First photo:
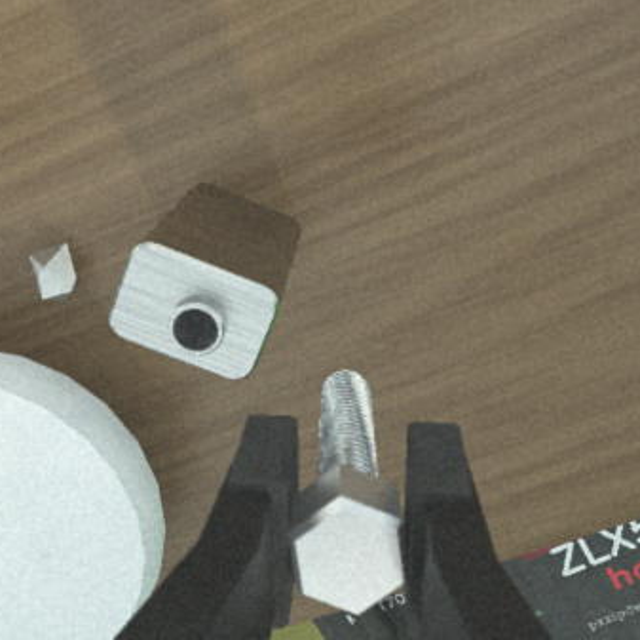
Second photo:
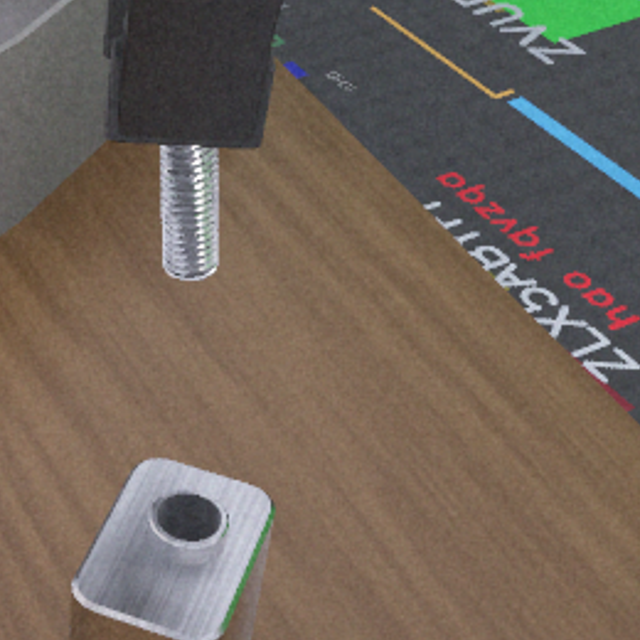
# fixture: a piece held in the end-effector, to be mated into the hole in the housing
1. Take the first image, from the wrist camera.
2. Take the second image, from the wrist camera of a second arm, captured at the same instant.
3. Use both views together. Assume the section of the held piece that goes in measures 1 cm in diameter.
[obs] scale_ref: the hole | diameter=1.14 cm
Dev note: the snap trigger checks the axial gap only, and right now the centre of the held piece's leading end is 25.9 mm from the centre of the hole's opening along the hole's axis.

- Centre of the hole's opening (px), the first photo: x=195, y=330
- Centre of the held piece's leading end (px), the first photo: x=345, y=391
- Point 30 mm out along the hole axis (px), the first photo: x=159, y=397
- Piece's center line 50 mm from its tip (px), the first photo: x=349, y=561
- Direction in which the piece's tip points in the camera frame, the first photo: [0.02, -0.16, 0.99]
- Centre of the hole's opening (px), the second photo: x=189, y=517
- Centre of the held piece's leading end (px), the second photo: x=190, y=266
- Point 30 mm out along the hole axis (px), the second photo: x=206, y=391
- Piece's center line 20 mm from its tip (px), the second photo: x=189, y=171
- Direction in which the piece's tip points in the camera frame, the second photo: [0.09, 0.74, 0.67]
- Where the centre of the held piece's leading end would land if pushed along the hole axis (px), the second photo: x=178, y=373
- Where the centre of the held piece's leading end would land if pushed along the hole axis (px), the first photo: x=349, y=333

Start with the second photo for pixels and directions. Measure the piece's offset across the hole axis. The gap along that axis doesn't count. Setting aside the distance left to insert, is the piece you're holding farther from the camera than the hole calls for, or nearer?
Farther

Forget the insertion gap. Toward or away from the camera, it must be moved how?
Toward the camera

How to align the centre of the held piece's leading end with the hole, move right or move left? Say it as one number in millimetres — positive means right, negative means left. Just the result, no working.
5

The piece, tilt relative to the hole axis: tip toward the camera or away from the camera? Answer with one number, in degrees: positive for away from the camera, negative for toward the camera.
-1.6

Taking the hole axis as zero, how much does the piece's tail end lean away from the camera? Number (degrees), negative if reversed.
1.6

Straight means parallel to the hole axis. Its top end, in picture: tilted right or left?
left
